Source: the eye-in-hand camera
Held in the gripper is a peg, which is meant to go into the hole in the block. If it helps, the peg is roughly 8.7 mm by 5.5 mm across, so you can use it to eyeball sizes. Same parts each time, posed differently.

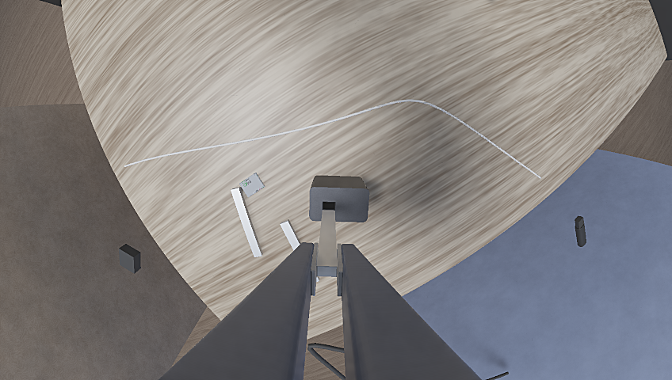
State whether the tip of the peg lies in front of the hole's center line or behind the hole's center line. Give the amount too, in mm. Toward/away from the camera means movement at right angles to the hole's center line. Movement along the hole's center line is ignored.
0 mm
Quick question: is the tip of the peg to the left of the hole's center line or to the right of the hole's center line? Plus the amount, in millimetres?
0 mm
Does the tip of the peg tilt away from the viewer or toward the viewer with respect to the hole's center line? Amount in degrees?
0.0°
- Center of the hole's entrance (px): (328, 205)
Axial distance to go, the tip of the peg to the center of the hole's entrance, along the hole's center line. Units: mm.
Hard to tell at this size: roughly 10 to 31 mm. A closer look would settle it.

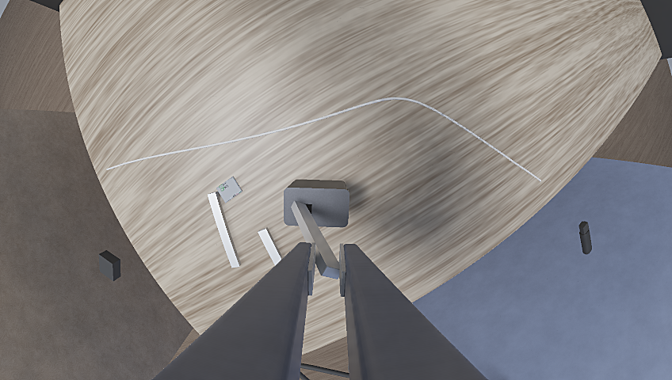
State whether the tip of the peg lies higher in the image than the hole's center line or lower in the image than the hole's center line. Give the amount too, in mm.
Higher, 3 mm
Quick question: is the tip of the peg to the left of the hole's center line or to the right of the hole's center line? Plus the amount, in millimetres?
Left, 4 mm
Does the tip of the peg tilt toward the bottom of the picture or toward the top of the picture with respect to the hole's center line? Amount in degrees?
Up, 10.9°
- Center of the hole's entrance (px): (304, 208)
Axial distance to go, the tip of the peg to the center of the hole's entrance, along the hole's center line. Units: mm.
Hard to tell from nearly end-on: roughly 0 to 15 mm. A look from the side would settle it.

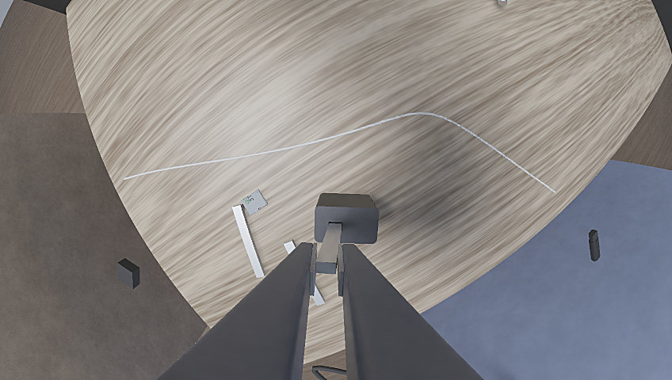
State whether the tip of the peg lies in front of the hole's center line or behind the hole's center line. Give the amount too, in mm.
0 mm
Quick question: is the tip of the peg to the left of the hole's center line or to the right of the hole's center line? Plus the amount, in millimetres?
0 mm
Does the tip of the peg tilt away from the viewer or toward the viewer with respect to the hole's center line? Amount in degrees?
Away, 5.5°
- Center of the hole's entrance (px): (335, 226)
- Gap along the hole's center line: 2 mm

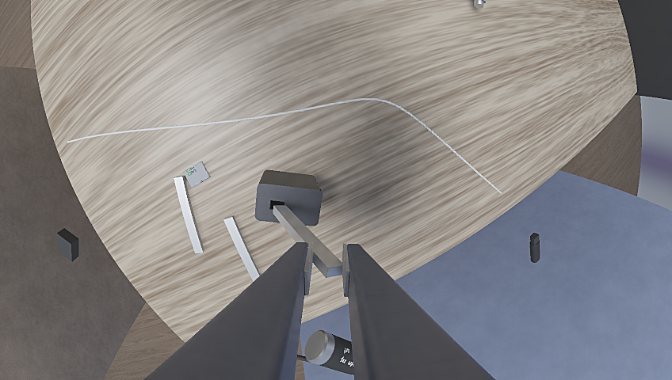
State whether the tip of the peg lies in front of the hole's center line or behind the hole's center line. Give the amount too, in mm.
0 mm
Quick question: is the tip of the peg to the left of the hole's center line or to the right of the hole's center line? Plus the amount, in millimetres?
Right, 2 mm
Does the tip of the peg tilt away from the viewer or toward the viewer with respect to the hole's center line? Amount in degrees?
Toward, 0.9°
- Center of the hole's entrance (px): (277, 205)
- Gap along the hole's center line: 6 mm

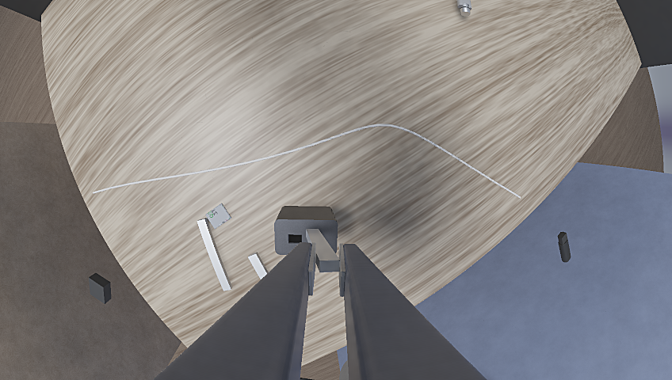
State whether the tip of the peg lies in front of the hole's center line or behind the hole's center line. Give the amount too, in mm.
In front, 7 mm
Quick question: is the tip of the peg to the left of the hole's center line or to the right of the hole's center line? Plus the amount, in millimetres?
Right, 12 mm
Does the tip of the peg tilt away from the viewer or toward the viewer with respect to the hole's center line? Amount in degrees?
Away, 7.0°
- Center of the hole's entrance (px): (295, 238)
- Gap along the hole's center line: 3 mm

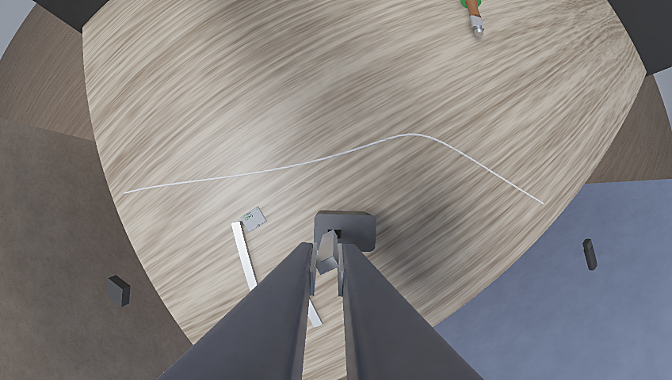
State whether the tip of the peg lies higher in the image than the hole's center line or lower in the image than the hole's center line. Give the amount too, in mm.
0 mm
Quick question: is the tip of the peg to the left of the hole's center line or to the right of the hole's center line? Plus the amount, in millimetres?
Left, 3 mm
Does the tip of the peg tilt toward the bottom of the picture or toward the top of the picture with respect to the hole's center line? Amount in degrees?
Up, 1.0°
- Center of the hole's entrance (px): (334, 234)
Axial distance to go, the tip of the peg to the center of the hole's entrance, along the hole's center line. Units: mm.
Hard to tell from nearly end-on: roughly 0 to 18 mm. A look from the side would settle it.

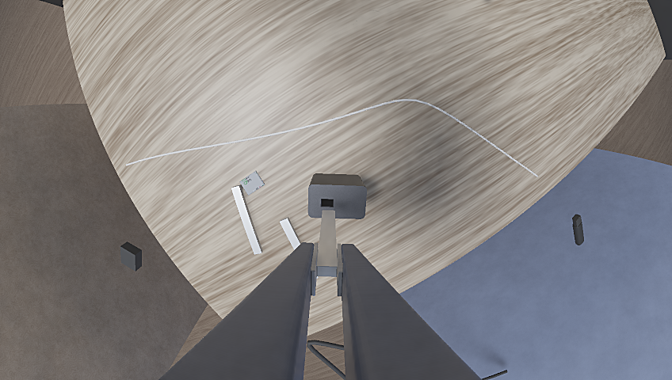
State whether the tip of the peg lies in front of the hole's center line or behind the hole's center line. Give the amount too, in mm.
Behind, 1 mm
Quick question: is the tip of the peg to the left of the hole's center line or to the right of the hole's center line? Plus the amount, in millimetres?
Right, 1 mm
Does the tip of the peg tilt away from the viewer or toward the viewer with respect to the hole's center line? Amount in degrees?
0.0°
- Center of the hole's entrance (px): (327, 203)
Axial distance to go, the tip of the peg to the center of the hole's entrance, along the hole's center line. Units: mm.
Hard to tell at this size: roughly 15 to 36 mm. A closer look would settle it.

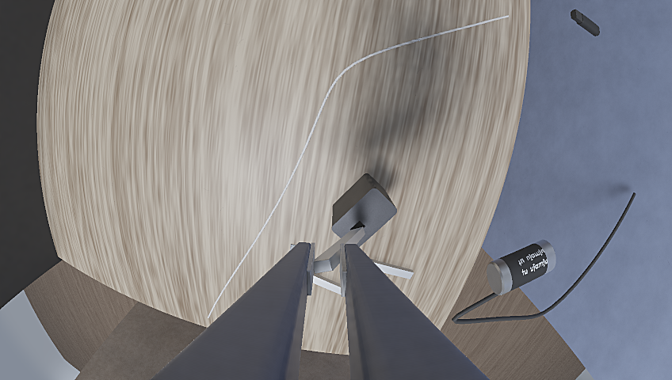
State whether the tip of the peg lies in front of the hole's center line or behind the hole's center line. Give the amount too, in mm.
In front, 2 mm
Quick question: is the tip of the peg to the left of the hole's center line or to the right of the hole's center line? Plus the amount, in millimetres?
0 mm
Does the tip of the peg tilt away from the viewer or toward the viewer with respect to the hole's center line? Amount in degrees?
Away, 17.2°
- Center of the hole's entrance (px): (357, 227)
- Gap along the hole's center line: 11 mm
